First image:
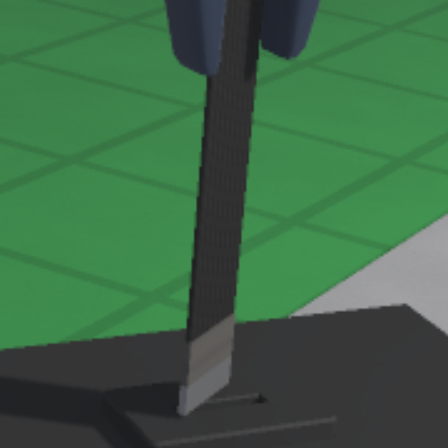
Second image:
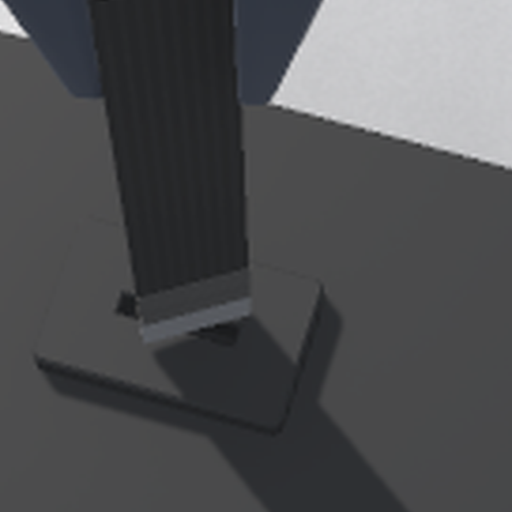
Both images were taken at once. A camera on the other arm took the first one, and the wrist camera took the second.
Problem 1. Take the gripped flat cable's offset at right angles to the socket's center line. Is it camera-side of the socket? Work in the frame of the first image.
Yes.
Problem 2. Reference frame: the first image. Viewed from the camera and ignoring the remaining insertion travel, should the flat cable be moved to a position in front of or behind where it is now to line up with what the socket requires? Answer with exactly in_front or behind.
behind
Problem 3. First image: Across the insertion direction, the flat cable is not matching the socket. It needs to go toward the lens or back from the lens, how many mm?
Back from the lens, 0.7 mm.
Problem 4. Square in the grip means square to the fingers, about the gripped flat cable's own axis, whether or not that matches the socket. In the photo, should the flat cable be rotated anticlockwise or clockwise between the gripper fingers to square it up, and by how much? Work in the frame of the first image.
It should be rotated 19° clockwise between the fingers.
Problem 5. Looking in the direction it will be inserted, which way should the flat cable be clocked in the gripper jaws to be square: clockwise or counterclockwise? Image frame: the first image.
Clockwise
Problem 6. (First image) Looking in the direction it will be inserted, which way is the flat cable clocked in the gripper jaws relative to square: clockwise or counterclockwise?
Counterclockwise
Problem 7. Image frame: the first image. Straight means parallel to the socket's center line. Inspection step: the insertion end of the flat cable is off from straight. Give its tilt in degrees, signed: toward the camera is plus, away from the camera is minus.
-4°
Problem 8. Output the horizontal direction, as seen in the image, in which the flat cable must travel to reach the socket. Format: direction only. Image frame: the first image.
right
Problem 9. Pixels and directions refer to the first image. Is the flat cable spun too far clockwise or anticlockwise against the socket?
anticlockwise
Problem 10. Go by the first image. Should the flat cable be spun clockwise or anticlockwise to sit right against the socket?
clockwise
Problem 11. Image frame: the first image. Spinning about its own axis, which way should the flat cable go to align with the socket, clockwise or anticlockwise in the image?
It should go clockwise.
